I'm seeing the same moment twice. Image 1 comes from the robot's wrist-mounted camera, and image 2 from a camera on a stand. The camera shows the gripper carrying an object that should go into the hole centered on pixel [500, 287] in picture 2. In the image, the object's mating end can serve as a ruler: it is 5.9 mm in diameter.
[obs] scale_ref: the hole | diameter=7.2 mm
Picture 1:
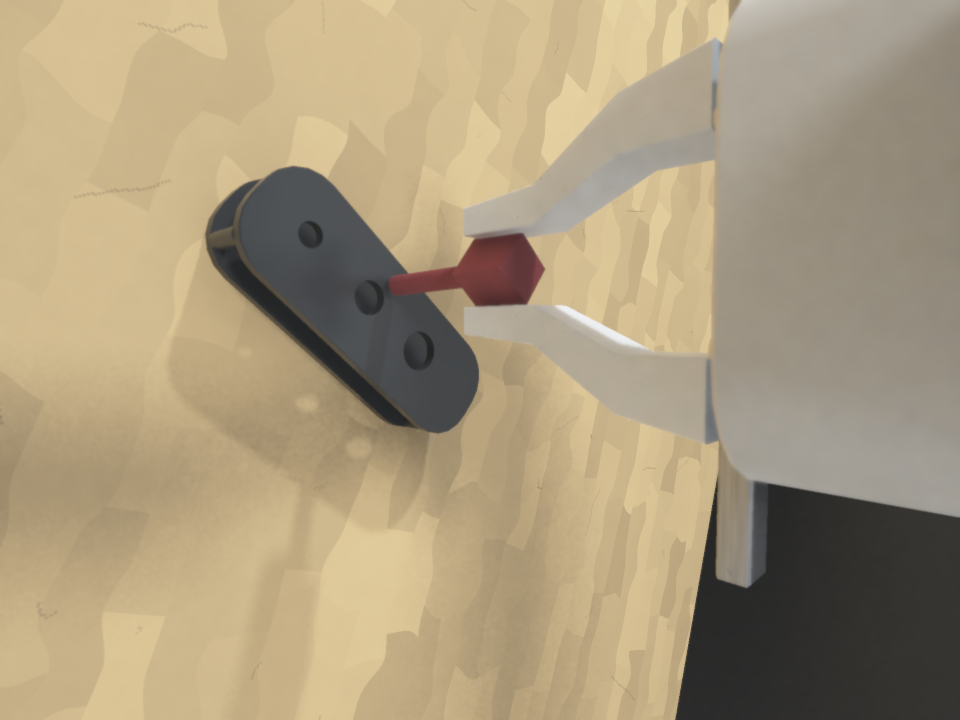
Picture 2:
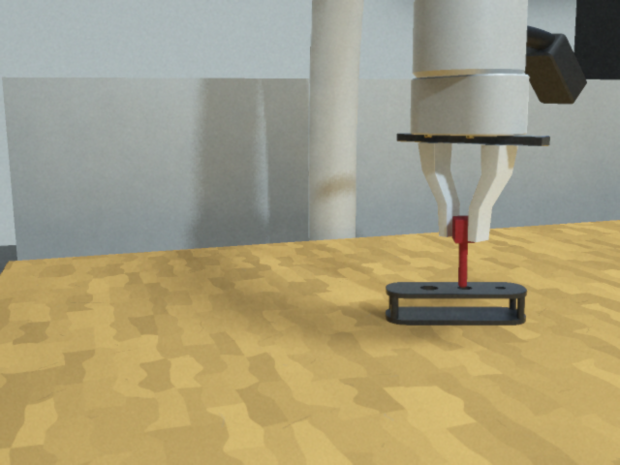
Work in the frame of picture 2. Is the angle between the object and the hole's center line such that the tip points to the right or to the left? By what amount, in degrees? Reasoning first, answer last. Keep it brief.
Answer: Tip at [462, 286]
30 mm back along its center line: [463, 243]
If it were straight, that would be at [463, 242]
The difference has a component of 0.3 px to the left
At about 1.53 px/mm, that's 0.3 / 1.53 = 0.2 mm
Its rear end leans asin(0.2 / 30) = 0° that way
=> 0 degrees

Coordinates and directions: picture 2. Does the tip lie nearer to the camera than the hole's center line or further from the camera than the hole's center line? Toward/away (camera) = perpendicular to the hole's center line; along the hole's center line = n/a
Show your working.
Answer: Picture 2: tip at [462, 286], hole at [500, 287]
Picture 1: tip at [394, 285], hole at [310, 234]
Let g be the gap along the axis, d the offset away from picture 2's camera, and s the offset to the right in picture 2
s ≈ -25.0 mm
In picture 2 it looks -0.3 mm out along the axis: 0.97 g + 0.24 d + 0.01 s = -0.3
In picture 1 it looks 18.9 mm out along the axis: 0.5 g - 0.82 d - 0.29 s = 18.9
Solving: g = 3.0 mm, d = -12.4 mm
=> nearer

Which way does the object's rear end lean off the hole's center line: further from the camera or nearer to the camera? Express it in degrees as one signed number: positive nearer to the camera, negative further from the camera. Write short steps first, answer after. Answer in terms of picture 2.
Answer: If it were straight, the object would be seen about 76° from end-on
It's seen about 72° from end-on
Its rear end leans 76 - 72 = 4° nearer to the camera, so its tip points further from the camera
=> +4

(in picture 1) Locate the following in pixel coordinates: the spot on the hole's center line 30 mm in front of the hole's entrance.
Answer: [376, 219]

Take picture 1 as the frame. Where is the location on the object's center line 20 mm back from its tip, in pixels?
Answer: [443, 279]

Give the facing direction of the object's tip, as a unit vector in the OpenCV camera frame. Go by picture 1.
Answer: [-0.75, 0.00, 0.66]

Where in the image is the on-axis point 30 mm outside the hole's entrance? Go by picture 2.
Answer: [502, 244]

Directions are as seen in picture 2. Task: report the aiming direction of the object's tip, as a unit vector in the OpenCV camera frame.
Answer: [0.03, 0.97, 0.24]

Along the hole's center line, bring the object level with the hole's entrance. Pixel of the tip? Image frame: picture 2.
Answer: [462, 290]

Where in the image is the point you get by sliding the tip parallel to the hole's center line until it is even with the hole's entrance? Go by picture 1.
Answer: [388, 286]
